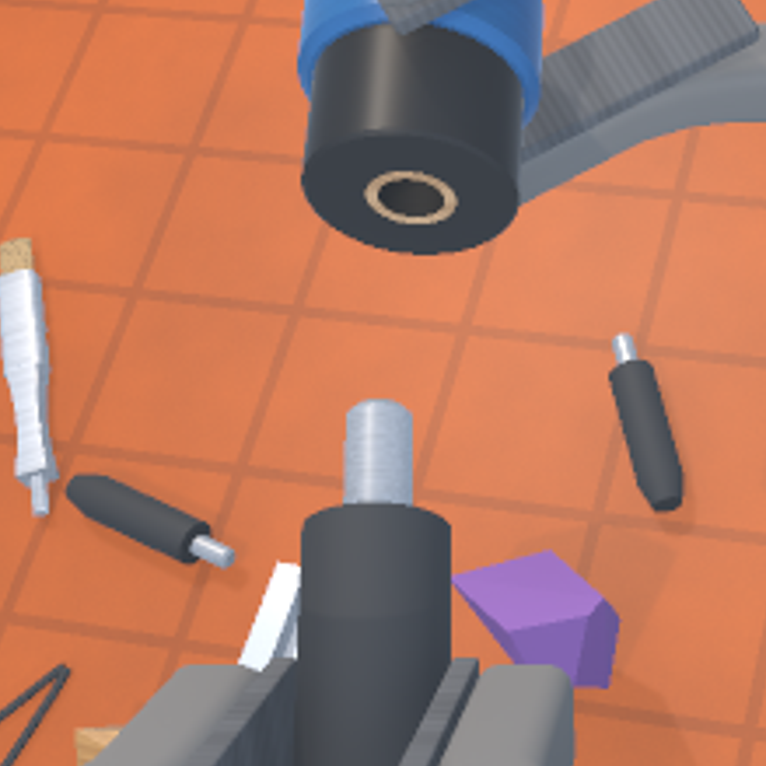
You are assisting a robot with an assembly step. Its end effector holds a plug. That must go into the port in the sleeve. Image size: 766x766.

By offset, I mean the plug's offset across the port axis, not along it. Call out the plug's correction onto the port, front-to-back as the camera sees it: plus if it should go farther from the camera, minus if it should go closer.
+3.2 mm

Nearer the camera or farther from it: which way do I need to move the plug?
Farther from it.

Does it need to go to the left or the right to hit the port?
right

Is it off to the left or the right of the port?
left

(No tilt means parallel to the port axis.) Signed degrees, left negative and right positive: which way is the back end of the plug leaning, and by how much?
+3.1°

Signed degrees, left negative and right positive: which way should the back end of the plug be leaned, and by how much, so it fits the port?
-3.1°

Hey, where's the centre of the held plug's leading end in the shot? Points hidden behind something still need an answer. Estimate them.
(380, 408)

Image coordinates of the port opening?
(411, 198)

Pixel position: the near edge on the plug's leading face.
(380, 398)

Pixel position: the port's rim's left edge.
(377, 194)

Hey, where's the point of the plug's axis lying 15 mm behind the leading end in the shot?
(376, 576)

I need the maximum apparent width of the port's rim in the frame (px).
68

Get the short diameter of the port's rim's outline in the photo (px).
38

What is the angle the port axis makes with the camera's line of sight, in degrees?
55.4

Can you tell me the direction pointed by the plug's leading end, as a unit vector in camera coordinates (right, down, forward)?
[-0.07, -0.92, 0.37]

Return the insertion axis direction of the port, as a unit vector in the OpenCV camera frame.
[-0.02, -0.91, 0.41]

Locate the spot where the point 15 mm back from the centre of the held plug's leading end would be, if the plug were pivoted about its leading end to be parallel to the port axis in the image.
(366, 574)

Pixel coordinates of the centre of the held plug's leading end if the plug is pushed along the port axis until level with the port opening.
(399, 176)

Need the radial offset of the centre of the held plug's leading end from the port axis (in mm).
3.4
